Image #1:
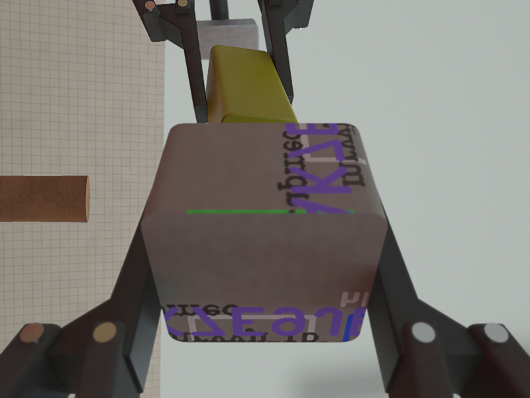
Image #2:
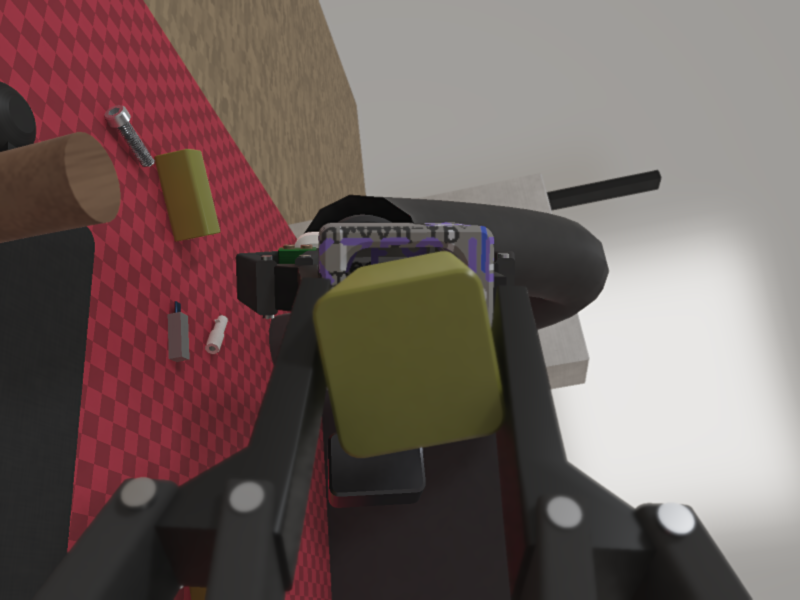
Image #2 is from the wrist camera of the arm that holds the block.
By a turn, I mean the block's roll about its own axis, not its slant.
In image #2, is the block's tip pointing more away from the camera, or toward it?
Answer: away
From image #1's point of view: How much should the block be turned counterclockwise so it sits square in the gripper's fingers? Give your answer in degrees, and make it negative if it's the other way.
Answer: 13
